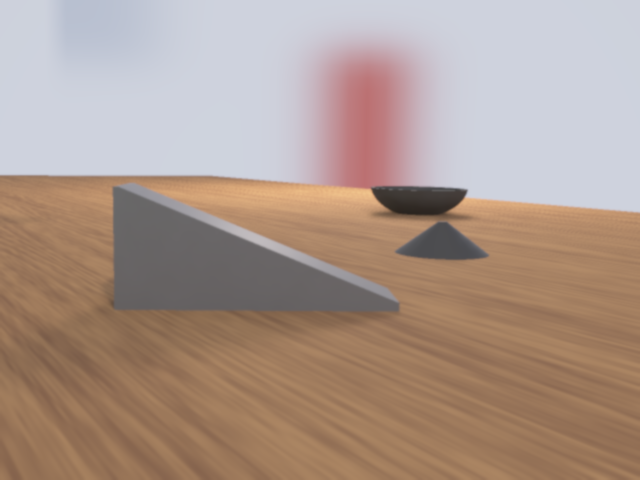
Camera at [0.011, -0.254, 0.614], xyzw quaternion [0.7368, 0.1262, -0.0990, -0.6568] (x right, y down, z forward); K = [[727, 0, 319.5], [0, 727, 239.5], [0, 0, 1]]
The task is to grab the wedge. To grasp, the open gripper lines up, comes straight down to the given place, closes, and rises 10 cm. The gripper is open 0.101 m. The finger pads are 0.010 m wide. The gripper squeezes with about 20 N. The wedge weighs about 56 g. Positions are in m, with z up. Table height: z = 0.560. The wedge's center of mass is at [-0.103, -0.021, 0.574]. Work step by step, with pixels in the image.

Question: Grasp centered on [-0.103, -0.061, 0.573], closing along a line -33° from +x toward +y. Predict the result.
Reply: Open fingertips: [100, 264] and [253, 316]
Their height above the table: 0.013 m
Way in: clear.
The fingers overlap it by 0.029 m from their tips.
They only catch its edge, so the first finger pushes it aside.
Answer: A finger catches its edge, and pushes it aside.
